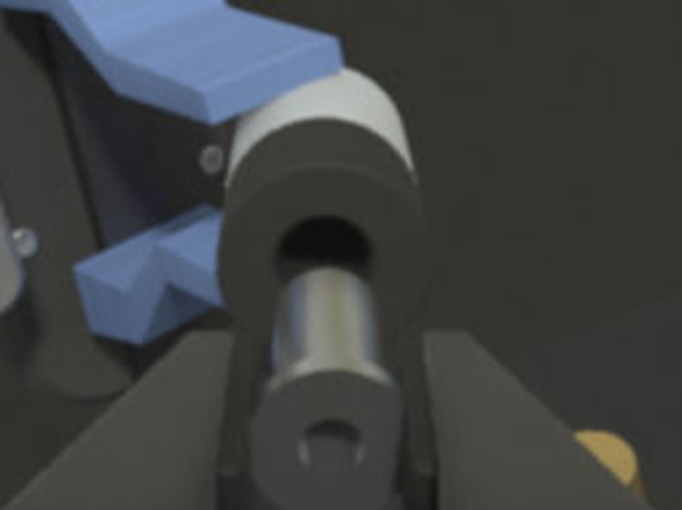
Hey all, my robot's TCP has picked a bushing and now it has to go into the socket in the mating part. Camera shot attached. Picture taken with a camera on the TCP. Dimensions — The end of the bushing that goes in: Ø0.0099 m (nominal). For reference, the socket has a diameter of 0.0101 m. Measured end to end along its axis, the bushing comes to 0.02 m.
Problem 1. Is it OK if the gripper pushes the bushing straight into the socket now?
Yes. It's lined up and straight, so guide it straight in.
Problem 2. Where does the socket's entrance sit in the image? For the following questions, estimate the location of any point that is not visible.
(324, 266)
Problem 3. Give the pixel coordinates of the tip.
(326, 317)
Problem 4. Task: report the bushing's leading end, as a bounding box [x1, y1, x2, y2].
[274, 269, 378, 364]
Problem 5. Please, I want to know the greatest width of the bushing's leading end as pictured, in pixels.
105 px
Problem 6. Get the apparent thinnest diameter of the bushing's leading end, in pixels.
95 px
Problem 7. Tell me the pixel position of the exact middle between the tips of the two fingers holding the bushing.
(327, 386)
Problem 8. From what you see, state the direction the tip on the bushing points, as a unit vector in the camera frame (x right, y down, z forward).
[-0.03, -0.21, 0.98]
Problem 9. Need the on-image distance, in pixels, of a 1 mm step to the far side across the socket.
9.0
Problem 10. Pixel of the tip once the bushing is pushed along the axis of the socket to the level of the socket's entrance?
(324, 266)
